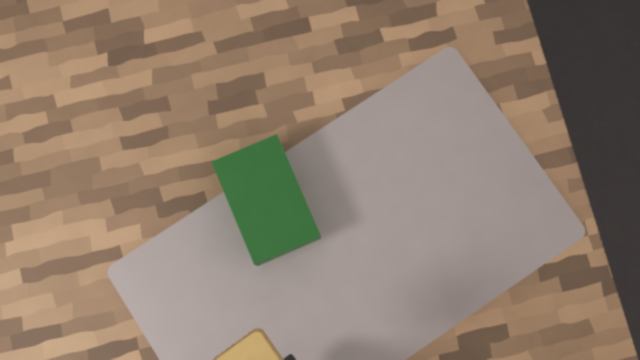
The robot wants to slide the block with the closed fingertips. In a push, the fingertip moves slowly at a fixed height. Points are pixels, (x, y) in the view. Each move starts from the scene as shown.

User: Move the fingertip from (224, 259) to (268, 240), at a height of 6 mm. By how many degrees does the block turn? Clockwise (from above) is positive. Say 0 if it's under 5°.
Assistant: -26

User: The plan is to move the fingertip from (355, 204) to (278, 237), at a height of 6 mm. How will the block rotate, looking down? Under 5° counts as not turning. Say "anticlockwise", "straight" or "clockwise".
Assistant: clockwise

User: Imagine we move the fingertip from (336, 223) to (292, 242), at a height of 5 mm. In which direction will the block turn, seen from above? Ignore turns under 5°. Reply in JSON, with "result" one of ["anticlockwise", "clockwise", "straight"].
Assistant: {"result": "clockwise"}
